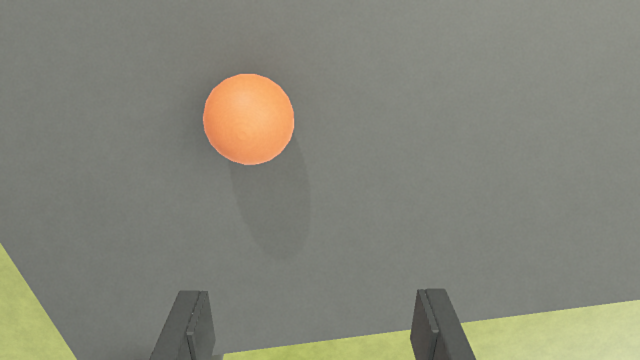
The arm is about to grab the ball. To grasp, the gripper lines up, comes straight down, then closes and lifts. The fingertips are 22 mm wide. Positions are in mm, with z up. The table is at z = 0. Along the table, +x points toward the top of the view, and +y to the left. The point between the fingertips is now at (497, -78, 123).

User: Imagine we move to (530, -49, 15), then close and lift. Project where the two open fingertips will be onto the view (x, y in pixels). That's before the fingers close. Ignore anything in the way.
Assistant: (194, 115) and (317, 116)

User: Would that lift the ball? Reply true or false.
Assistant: true
